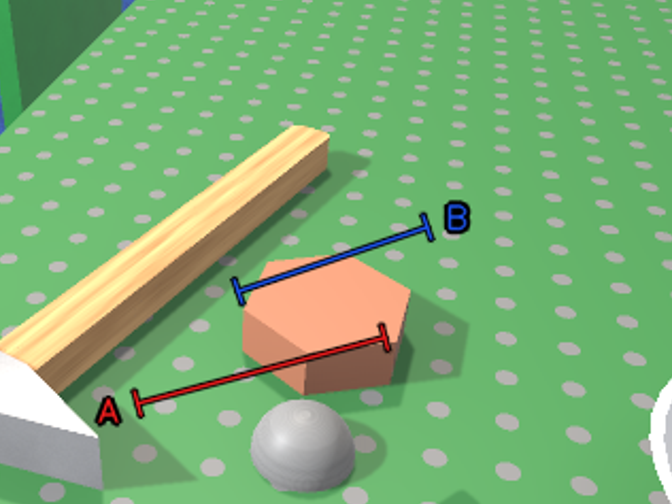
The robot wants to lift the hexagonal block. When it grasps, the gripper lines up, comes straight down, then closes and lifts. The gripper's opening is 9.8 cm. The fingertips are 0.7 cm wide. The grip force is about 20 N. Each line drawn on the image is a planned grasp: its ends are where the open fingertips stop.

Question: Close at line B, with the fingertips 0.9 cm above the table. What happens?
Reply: A finger catches its edge, and pushes it aside.
